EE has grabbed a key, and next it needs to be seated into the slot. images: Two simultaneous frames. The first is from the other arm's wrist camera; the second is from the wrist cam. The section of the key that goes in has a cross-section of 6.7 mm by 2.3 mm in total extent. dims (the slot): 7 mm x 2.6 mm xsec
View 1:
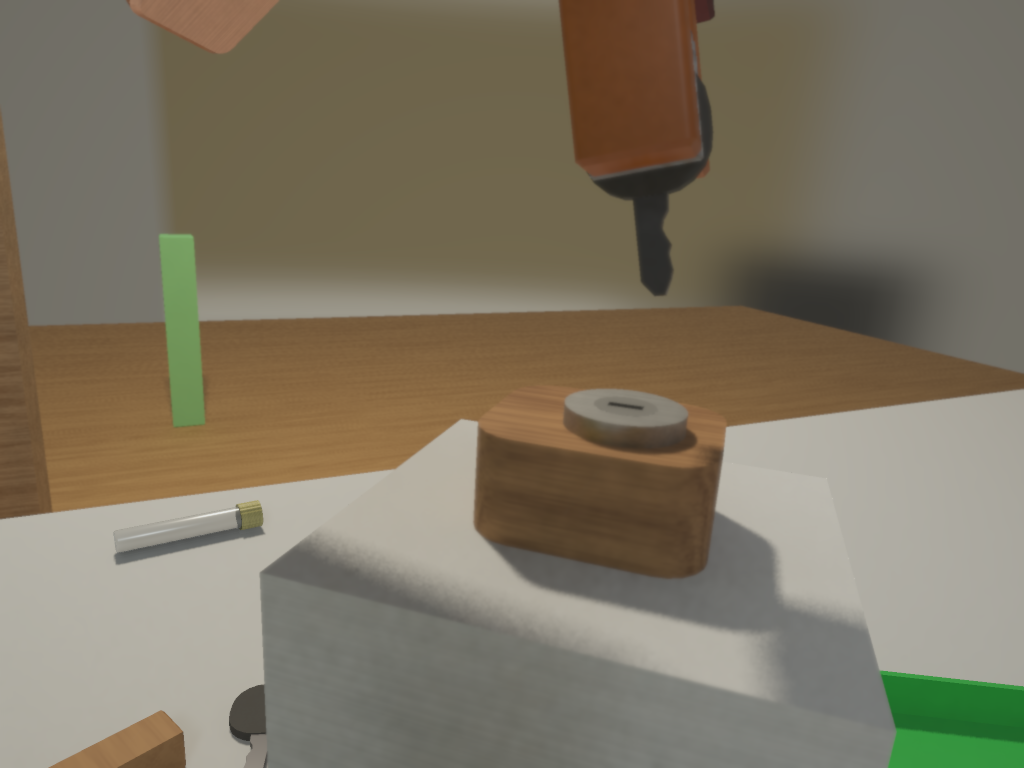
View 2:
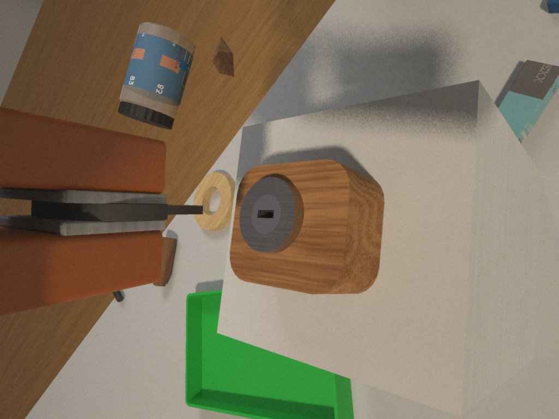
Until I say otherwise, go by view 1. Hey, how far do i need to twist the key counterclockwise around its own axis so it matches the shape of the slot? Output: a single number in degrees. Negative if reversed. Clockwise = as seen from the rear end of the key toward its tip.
+2

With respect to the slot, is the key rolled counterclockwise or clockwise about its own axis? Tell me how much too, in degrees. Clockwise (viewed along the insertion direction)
clockwise, 2°

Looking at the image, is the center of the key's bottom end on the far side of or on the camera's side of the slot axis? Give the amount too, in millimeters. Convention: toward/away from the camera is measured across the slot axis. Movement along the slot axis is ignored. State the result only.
far side, 2 mm

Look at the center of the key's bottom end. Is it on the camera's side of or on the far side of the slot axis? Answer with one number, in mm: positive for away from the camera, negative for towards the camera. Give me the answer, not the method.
+2

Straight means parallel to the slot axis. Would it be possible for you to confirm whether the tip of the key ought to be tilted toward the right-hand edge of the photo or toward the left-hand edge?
It ought to be tilted toward the left-hand edge.

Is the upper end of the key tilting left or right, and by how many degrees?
Left, 12 degrees

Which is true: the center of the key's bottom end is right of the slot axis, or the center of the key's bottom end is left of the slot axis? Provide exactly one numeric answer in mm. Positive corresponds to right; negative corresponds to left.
+4

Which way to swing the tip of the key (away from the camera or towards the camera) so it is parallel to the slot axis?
away

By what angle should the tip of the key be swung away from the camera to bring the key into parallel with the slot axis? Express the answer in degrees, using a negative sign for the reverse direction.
+10
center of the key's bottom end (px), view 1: (660, 295)
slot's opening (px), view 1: (625, 406)
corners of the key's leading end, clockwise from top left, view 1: (654, 296), (665, 295), (666, 295), (656, 296)
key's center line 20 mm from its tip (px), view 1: (650, 191)
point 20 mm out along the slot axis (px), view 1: (636, 307)
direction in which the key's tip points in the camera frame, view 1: [0.11, 0.99, 0.06]
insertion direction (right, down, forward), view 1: [-0.06, 0.96, 0.27]
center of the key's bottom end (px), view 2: (200, 209)
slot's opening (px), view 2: (265, 214)
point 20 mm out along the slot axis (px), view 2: (217, 203)
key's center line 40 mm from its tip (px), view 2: (63, 209)
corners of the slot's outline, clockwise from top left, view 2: (258, 209), (274, 210), (273, 218), (257, 217)
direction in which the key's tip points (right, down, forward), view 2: [0.48, 0.00, 0.88]
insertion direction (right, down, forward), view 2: [0.65, 0.16, 0.74]
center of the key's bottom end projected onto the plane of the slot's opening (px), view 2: (255, 220)
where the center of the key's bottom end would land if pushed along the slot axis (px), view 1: (647, 406)
